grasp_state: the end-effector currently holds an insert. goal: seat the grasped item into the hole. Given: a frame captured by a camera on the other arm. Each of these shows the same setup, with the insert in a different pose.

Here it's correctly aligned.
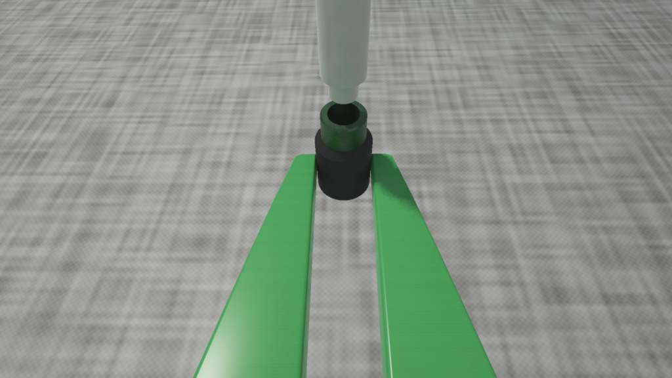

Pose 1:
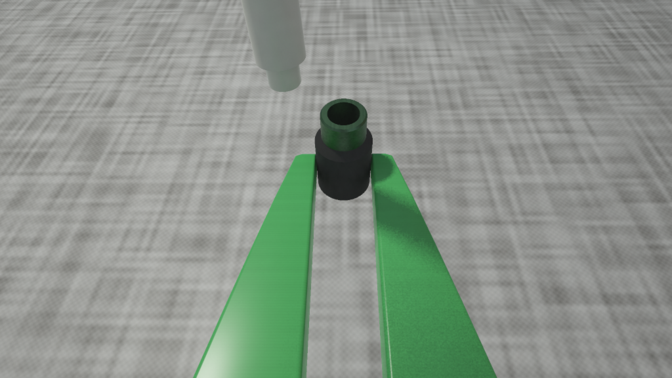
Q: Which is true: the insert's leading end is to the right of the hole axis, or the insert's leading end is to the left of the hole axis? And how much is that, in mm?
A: 10.7 mm left
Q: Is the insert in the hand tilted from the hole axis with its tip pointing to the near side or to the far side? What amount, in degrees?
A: 7 degrees to the near side

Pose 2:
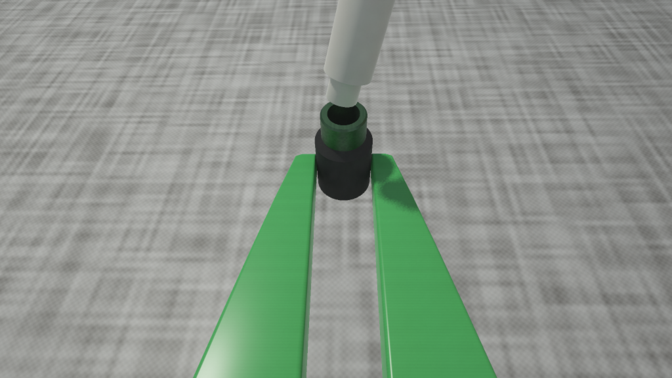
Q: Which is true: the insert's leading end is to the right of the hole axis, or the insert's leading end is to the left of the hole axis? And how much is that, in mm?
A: 0.4 mm left
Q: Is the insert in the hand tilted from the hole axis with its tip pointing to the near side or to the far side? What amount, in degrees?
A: 16 degrees to the near side

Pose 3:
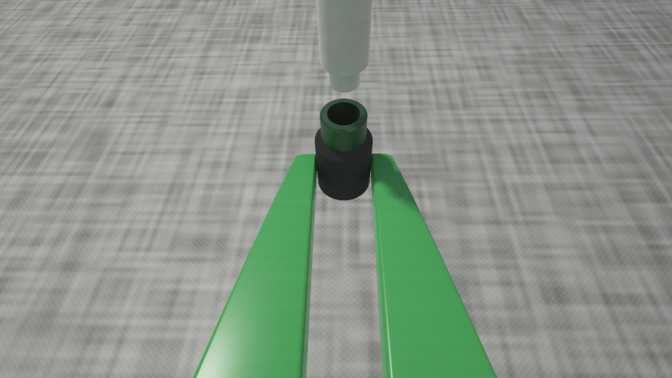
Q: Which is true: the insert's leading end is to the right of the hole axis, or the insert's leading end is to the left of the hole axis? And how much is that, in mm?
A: 0.2 mm right
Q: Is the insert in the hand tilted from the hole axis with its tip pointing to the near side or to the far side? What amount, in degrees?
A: 0 degrees
